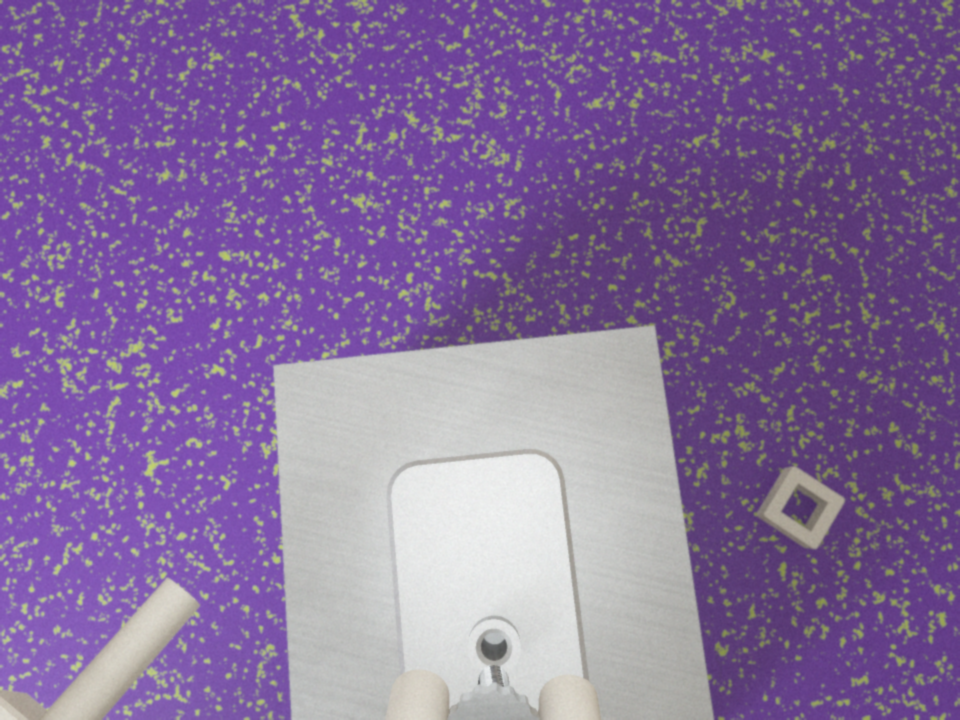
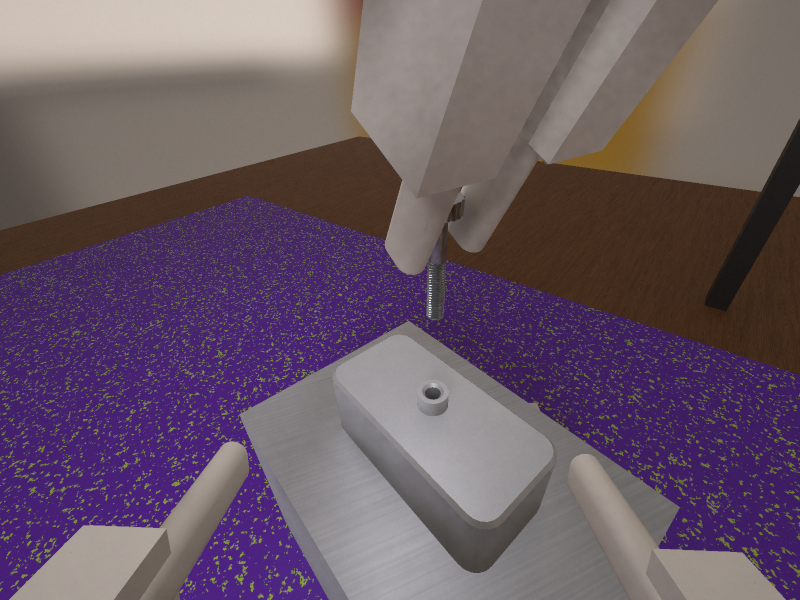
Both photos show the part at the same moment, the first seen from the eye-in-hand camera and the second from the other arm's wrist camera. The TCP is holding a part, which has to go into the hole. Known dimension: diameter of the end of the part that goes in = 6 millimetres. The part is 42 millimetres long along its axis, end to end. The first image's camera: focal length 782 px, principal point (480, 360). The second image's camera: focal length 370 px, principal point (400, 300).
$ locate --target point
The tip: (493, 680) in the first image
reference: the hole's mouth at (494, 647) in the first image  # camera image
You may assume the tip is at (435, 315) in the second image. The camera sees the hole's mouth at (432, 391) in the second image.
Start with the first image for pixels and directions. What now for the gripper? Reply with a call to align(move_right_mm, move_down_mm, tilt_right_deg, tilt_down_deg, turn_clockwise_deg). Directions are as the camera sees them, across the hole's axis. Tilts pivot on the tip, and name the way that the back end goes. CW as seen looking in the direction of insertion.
align(-0.1, 0.1, 0, 0, 0)
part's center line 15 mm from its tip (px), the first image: (493, 699)
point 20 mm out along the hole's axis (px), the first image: (493, 663)
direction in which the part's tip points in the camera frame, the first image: [0.02, 0.19, 0.98]
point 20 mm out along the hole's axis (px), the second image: (433, 354)
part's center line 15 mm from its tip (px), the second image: (436, 278)
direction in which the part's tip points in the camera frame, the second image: [0.03, 0.82, 0.57]
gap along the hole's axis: 38.0 mm
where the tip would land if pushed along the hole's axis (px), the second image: (433, 391)
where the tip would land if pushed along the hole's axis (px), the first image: (494, 647)

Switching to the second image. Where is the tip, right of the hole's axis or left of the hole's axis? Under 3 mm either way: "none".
none

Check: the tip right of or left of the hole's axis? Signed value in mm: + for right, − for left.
0.0
